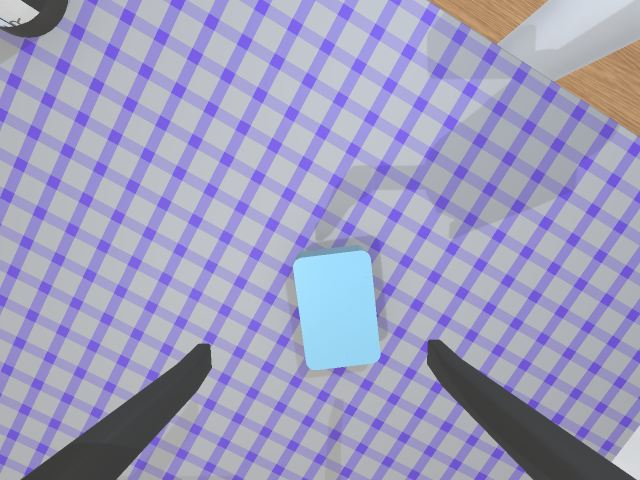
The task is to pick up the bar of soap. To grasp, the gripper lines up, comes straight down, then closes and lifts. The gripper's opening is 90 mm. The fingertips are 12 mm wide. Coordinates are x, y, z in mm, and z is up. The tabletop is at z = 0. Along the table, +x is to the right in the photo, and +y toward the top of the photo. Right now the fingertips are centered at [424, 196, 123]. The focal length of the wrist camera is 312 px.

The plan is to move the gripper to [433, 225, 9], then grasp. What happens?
A finger catches its edge, and pushes it aside.
